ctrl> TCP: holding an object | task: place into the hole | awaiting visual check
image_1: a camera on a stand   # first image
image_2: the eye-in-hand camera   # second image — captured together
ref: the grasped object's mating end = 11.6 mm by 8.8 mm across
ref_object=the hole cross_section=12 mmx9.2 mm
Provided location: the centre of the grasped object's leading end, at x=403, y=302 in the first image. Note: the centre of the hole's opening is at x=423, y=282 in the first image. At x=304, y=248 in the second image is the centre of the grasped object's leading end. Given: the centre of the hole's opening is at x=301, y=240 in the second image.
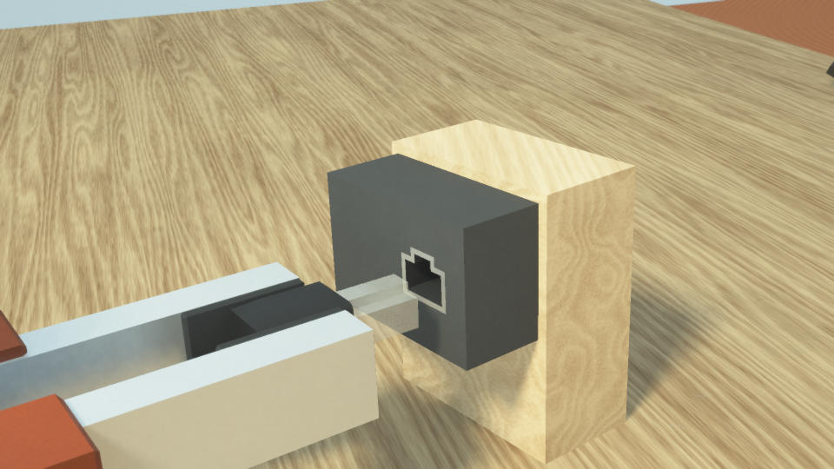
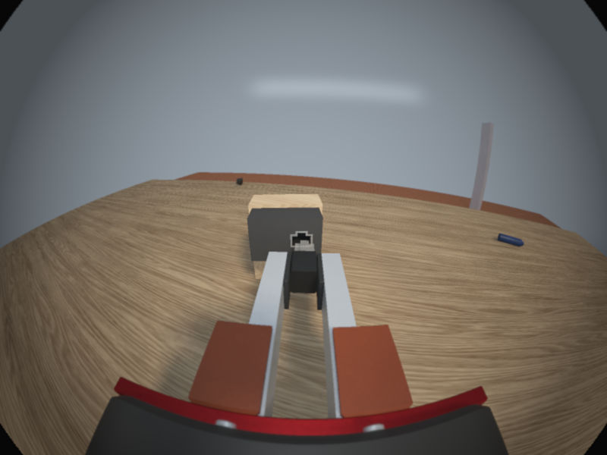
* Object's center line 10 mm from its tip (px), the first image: x=360, y=316
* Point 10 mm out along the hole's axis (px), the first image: x=384, y=296
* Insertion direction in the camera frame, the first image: [0.79, -0.26, 0.56]
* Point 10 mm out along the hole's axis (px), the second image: x=302, y=248
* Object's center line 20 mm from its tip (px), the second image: x=304, y=266
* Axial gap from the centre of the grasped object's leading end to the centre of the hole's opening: 6.6 mm
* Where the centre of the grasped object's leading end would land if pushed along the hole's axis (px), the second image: x=303, y=243
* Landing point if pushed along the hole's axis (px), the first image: x=428, y=292
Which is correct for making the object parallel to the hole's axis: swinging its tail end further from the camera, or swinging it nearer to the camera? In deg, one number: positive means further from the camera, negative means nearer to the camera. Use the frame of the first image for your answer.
-4
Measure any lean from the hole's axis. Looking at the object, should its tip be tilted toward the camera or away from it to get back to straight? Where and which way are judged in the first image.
away
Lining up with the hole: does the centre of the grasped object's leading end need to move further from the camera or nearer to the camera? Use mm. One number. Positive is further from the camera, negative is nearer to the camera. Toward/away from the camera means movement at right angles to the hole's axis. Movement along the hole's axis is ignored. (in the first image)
0.4
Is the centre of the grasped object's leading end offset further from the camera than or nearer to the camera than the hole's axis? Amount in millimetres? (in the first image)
0.4 mm nearer
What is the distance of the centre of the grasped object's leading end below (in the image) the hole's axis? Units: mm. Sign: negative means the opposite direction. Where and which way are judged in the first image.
2.3
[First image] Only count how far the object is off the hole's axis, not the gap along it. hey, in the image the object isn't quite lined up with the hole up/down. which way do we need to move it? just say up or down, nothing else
up
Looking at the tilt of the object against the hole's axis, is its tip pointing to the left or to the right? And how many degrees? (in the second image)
4° right
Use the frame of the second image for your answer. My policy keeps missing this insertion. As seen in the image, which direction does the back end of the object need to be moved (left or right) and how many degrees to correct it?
Right, 4 degrees
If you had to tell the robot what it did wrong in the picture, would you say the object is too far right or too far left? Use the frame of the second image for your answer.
I'd say it's too far right.
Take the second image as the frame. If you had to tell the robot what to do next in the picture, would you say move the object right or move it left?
I'd say move it left.
